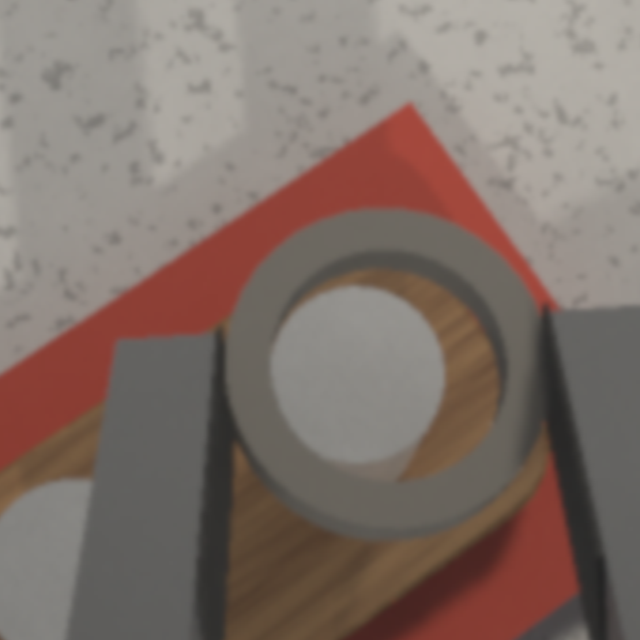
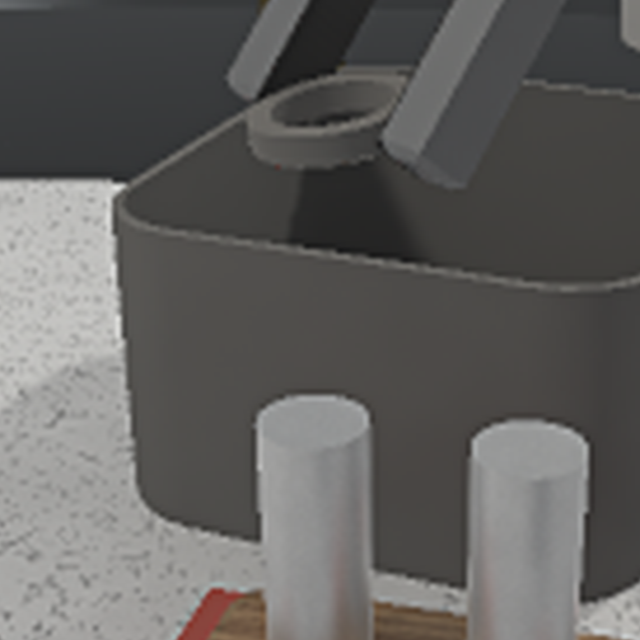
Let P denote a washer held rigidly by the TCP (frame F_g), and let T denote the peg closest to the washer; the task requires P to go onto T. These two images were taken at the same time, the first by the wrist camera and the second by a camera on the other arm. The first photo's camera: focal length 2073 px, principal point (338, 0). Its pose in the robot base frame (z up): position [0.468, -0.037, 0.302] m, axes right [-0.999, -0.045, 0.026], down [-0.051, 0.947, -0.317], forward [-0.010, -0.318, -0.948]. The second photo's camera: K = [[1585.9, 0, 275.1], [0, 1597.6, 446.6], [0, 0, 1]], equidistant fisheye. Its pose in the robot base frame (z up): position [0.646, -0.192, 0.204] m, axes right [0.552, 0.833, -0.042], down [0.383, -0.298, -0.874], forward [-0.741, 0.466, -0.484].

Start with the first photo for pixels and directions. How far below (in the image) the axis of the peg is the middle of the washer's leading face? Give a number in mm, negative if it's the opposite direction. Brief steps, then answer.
Lower end at (383, 380), peg at (356, 373)
Gap along the axis ≈ 45.5 mm
Pushed straight on, it lands at (362, 443)
Its miss has a component of 69.8 px down in the image
Scale that way ≈ 9.81 px/mm
Offset = 69.8 / 9.81 = 7.1 mm
Answer: 7.1
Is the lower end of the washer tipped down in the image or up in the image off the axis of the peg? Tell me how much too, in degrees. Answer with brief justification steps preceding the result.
Lower end at (383, 380)
10 mm back along its center line: (396, 343)
If it were straight, that would be at (389, 361)
The difference has a component of 18.7 px up in the image
At about 12.97 px/mm, that's 18.7 / 12.97 = 1.4 mm
Its rear end leans asin(1.4 / 10) = 8° that way, so its lower end points down in the image
Answer: 8° down
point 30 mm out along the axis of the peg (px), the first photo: (368, 324)
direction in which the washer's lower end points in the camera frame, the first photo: [-0.09, 0.45, 0.89]
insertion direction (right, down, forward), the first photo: [-0.03, 0.32, 0.95]
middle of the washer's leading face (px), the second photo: (338, 133)
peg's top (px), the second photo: (312, 421)
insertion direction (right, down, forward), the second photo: [0.04, 0.87, 0.48]
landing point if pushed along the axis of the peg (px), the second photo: (345, 406)
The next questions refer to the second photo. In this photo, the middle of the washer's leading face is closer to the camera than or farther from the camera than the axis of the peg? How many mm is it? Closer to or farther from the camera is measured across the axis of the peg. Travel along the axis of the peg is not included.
4.8 mm farther
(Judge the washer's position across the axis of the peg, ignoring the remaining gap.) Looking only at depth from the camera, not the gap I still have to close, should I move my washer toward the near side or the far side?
Toward the near side.
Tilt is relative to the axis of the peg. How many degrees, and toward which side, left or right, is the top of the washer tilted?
9 degrees, left
